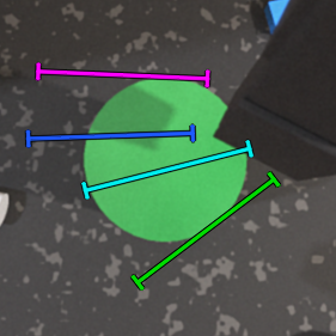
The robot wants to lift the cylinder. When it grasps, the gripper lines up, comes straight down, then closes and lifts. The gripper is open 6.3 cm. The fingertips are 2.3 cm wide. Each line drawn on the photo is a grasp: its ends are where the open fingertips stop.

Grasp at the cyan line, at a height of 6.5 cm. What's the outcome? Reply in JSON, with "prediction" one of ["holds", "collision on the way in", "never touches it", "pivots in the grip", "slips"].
{"prediction": "holds"}
